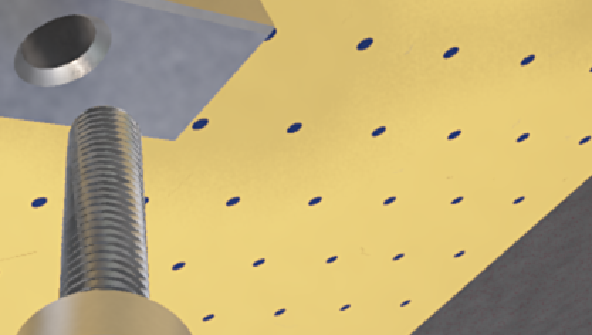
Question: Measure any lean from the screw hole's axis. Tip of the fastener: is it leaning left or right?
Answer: Right.
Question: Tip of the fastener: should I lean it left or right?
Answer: Left.
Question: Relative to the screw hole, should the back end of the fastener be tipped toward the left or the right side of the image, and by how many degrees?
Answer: Toward the right side, 10.5 degrees
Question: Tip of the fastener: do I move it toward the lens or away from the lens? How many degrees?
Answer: Toward the lens, 32.7°
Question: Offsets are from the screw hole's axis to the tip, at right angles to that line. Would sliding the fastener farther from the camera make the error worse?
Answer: Yes
